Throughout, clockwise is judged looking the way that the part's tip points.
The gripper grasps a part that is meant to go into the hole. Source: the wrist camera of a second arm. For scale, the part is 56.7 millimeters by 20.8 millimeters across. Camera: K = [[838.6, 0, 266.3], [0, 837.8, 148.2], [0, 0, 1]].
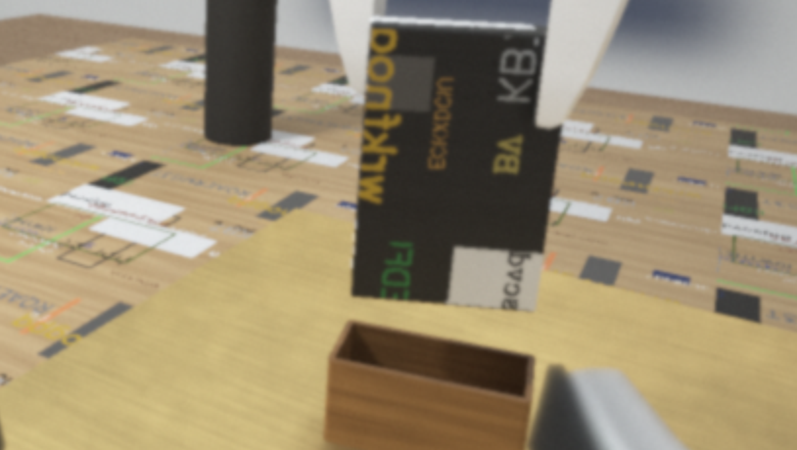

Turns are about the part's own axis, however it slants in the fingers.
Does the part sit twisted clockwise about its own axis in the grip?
no
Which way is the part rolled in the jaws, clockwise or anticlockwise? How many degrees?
anticlockwise, 29 degrees
